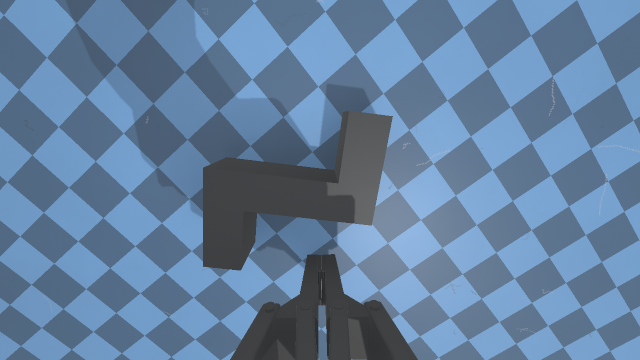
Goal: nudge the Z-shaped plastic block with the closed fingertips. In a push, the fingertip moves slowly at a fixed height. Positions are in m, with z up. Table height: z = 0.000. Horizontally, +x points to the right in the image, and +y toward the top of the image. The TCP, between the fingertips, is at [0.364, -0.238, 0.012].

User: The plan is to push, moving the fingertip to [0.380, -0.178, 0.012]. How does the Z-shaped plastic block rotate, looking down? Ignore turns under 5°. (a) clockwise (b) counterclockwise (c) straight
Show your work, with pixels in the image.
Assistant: The push goes from [321, 270] to [352, 174].
In the image, it goes mostly up.
The center of mass is at [293, 188].
The push's line passes right of the center of mass.
Pushing up, right of the center of mass, turns it counterclockwise.
Answer: b
